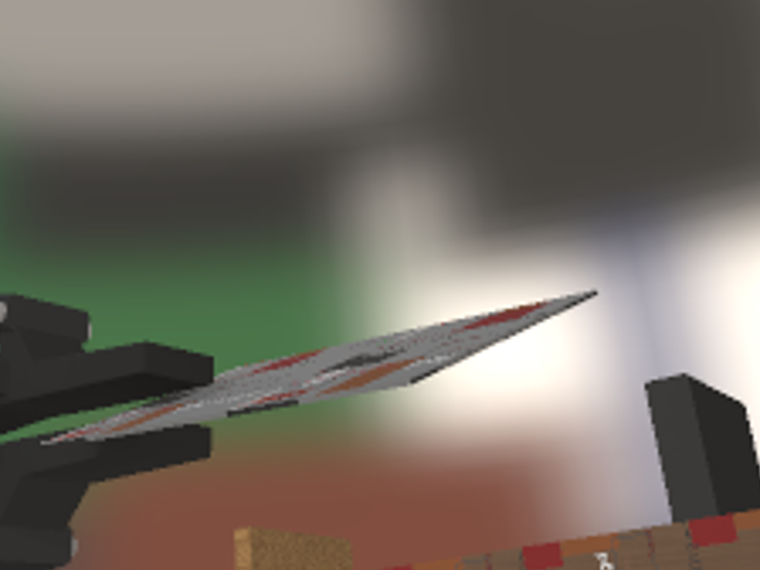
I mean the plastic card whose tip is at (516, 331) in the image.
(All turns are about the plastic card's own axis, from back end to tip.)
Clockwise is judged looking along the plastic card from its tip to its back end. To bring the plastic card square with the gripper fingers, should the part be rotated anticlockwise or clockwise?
clockwise
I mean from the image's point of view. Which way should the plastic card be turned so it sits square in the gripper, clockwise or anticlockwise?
clockwise
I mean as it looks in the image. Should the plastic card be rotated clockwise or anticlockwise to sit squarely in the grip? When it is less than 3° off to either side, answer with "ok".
clockwise
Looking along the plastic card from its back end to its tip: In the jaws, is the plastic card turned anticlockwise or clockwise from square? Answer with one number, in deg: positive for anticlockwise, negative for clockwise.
-25
